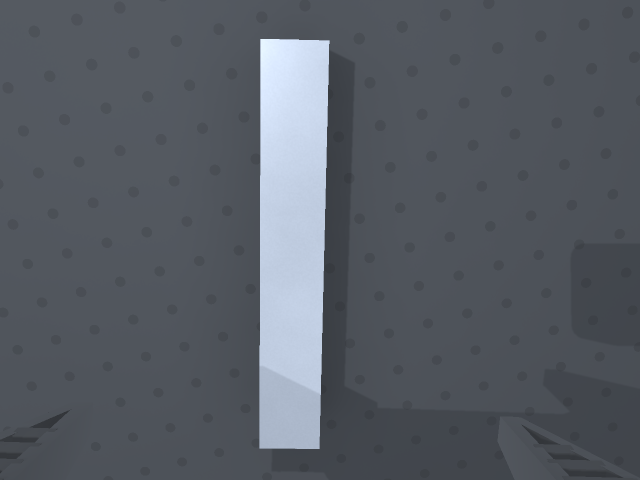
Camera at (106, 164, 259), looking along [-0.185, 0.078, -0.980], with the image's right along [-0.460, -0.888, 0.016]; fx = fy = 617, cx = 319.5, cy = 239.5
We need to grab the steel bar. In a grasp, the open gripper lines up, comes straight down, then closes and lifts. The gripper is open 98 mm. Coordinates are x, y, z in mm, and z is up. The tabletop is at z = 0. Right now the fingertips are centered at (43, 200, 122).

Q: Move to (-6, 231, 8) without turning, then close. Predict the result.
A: It swings in the fingers, since they grip too far from its center of mass.

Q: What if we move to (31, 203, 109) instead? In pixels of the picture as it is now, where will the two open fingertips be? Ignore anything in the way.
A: (125, 433) and (492, 445)

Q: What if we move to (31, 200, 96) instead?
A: (147, 406) and (488, 417)

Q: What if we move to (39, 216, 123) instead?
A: (45, 460) and (450, 473)

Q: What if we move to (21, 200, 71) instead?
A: (181, 396) and (480, 406)

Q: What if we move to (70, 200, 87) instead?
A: (84, 279) and (424, 292)

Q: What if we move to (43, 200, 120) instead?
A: (96, 411) and (496, 425)

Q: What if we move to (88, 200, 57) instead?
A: (89, 210) and (385, 222)
